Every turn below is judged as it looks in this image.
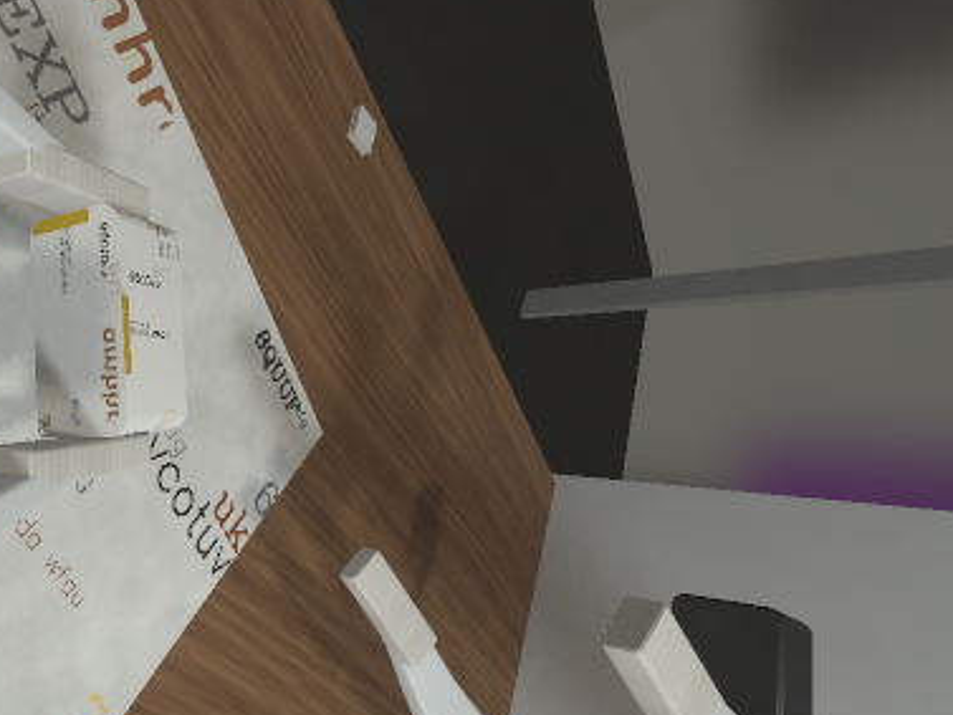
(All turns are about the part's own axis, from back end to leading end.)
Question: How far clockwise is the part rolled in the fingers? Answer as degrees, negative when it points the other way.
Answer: -2.9
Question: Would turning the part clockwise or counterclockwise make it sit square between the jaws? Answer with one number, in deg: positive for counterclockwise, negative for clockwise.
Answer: -2.9
